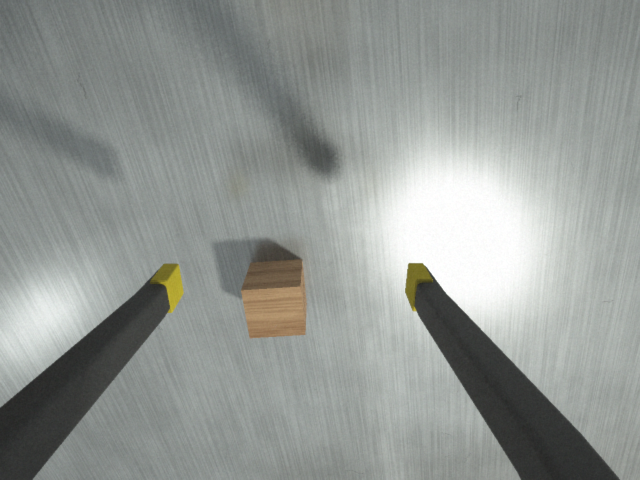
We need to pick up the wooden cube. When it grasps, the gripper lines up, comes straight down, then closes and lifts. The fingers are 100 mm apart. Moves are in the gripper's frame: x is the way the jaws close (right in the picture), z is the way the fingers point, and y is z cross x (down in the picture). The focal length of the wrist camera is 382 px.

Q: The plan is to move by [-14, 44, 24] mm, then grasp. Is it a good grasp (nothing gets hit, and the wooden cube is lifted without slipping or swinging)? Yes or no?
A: No
